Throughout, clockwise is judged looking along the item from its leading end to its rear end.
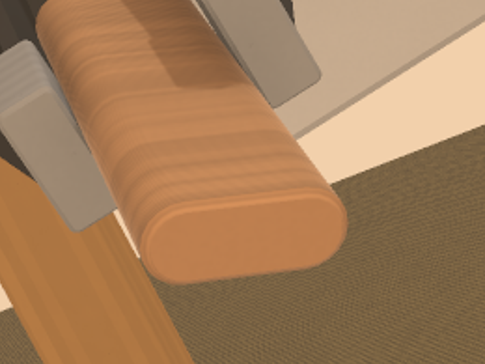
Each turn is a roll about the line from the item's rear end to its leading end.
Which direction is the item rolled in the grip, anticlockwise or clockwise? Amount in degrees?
29 degrees clockwise
